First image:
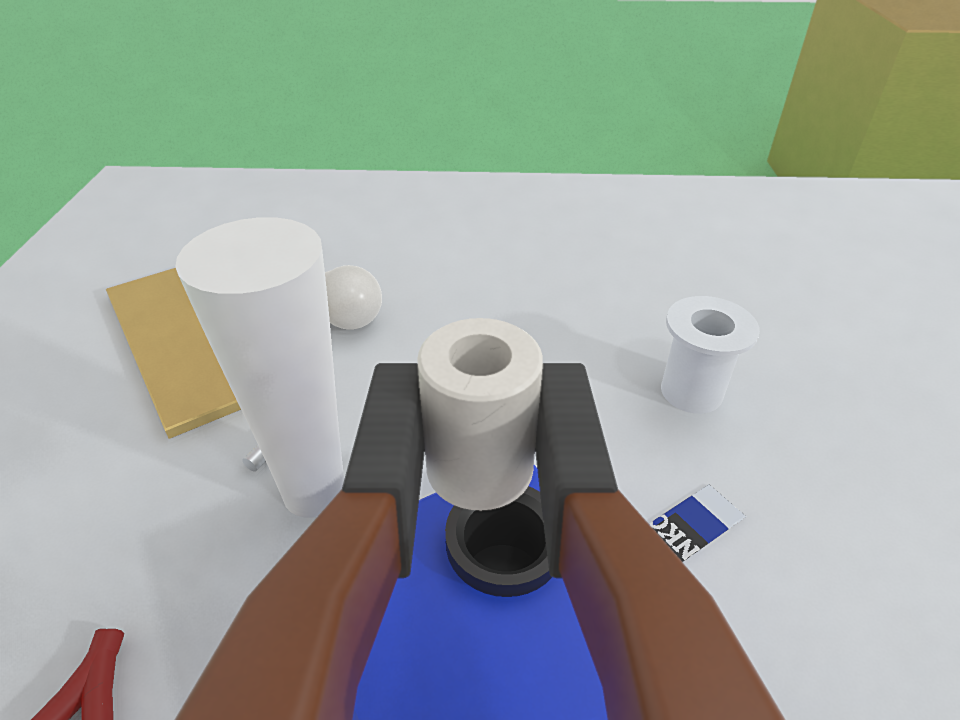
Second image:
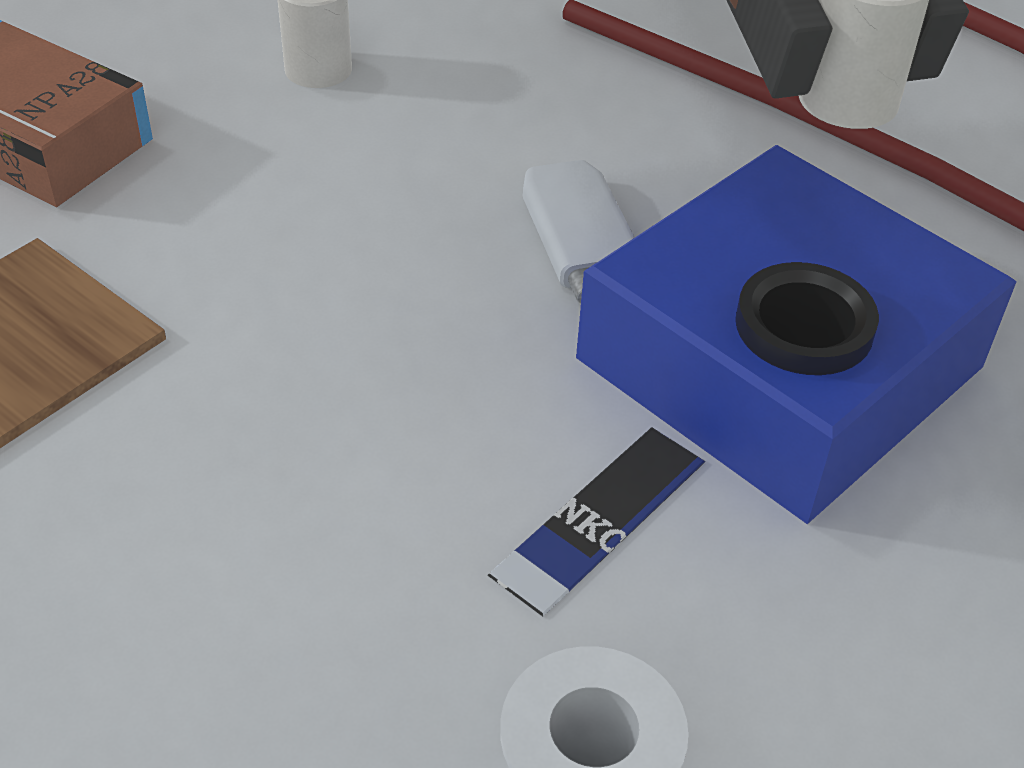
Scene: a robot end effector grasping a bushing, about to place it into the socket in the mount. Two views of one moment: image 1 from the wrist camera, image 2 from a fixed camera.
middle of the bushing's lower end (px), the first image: [479, 465]
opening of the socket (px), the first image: [505, 529]
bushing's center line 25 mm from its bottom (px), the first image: [480, 365]
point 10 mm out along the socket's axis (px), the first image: [506, 505]
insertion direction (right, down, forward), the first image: [0.00, 0.75, 0.66]
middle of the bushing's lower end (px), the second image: [848, 98]
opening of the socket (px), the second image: [808, 308]
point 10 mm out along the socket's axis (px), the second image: [817, 272]
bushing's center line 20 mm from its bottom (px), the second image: [870, 9]
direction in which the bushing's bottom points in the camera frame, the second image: [-0.03, 0.69, 0.72]
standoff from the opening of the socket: 42.1 mm
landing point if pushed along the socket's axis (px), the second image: [809, 259]
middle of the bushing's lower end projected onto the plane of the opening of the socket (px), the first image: [479, 584]
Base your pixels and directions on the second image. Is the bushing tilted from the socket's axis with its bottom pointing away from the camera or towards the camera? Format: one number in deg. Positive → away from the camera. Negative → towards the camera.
0
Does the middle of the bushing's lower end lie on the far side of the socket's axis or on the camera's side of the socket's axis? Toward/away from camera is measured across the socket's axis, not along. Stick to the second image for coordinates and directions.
far side
